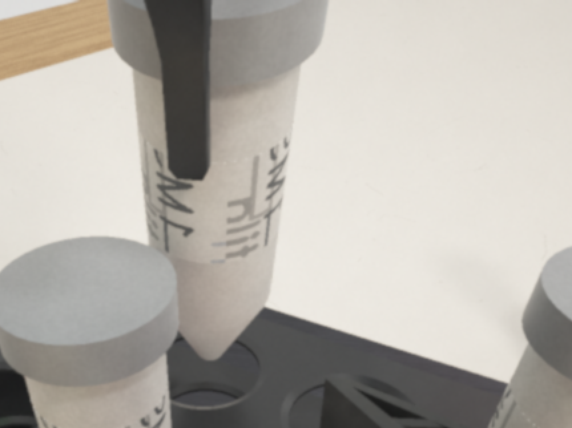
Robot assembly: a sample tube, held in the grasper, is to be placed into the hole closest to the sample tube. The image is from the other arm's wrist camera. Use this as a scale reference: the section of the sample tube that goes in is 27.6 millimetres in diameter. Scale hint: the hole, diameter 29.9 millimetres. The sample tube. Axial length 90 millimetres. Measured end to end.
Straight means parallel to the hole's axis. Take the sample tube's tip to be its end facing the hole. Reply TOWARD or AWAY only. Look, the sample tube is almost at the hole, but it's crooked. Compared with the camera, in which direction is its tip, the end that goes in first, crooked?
AWAY

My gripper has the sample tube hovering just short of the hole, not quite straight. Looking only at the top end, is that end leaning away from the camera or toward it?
Toward the camera.

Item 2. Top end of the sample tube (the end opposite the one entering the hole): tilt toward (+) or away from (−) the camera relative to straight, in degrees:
11.7°

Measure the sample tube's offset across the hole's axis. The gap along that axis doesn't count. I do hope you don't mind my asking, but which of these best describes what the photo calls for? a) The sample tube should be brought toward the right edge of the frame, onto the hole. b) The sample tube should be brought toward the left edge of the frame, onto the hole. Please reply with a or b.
b

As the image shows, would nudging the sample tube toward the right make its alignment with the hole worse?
Yes

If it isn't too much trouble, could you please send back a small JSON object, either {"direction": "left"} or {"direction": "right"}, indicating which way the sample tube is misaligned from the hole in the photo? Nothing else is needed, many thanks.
{"direction": "right"}

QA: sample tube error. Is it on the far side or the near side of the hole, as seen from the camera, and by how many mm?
Far side, 1.6 mm
